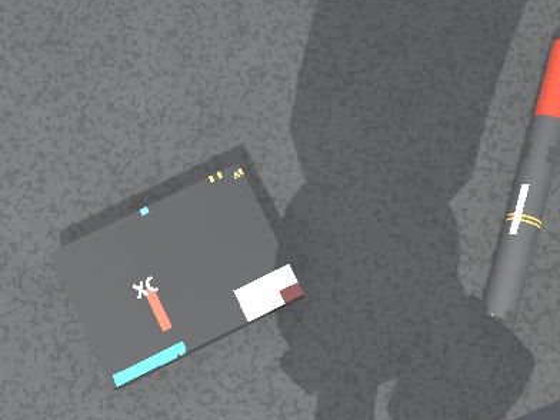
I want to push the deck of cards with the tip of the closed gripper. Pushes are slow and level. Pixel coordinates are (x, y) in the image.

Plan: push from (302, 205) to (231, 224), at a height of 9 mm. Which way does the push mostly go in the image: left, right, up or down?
left

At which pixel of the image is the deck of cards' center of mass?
(178, 276)

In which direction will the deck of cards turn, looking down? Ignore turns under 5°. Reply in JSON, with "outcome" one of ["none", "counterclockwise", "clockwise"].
{"outcome": "counterclockwise"}
